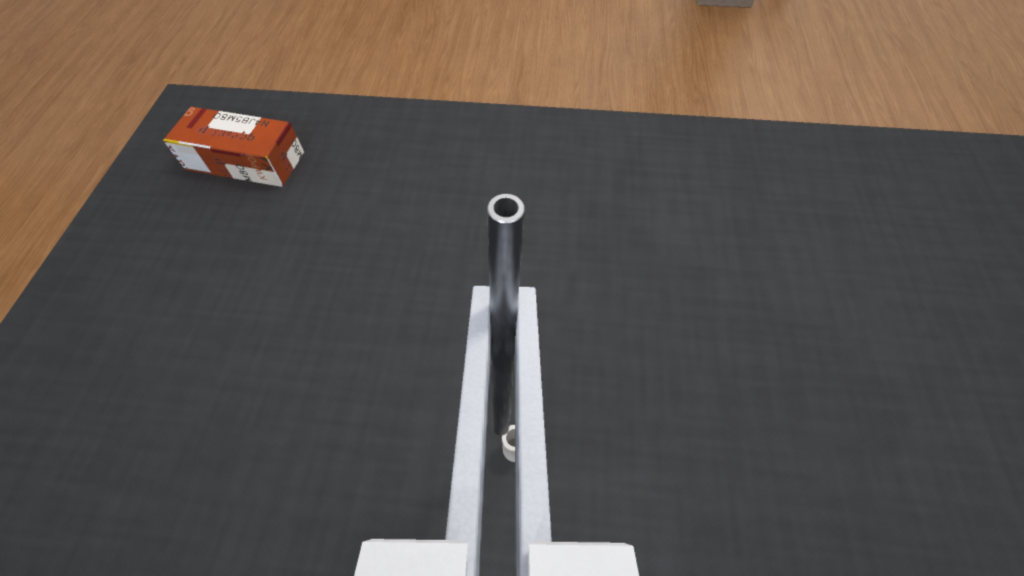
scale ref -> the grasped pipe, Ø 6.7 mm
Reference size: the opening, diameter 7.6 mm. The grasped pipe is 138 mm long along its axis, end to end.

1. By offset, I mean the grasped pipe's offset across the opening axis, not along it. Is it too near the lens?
No

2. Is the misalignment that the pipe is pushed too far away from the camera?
Yes

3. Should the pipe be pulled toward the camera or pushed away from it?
pulled

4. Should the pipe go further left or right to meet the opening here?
right

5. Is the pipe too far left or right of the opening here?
left

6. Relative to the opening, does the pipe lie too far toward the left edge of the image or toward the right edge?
It lies too far toward the left edge.

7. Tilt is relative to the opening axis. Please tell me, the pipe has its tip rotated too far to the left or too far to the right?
Too far to the left.
